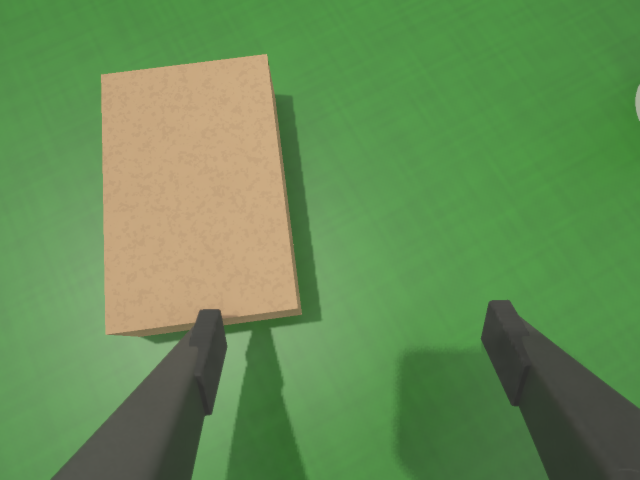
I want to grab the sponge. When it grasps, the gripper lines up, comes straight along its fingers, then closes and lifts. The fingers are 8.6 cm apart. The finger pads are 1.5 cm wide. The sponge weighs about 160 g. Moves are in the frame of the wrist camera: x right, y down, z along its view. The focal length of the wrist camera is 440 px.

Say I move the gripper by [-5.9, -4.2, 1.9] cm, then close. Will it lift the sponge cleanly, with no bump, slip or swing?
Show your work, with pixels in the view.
Open fingertips: [78, 205] and [307, 198]
Their height above the table: 2.6 cm
Way in: clear.
The fingers overlap it by 1.0 cm from their tips.
Width at the pads: 6.7 cm
Once gripped, the pads press on it about 5° from head-on.
Weight: about 160 g
Center of mass: [202, 196]
The pads can hold that.
Answer: Yes

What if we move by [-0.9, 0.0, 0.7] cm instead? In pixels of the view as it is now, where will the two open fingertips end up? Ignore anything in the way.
[204, 324] and [450, 316]

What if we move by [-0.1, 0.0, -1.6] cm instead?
[207, 339] and [500, 330]

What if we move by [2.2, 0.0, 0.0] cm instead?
[292, 328] and [551, 320]

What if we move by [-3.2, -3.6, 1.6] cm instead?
[147, 222] and [380, 215]

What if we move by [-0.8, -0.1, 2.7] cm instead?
[218, 311] and [436, 304]

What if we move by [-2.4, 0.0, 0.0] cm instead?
[152, 328] and [411, 320]

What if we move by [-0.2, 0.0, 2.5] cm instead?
[233, 315] and [454, 308]

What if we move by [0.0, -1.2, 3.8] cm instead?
[244, 280] and [450, 273]
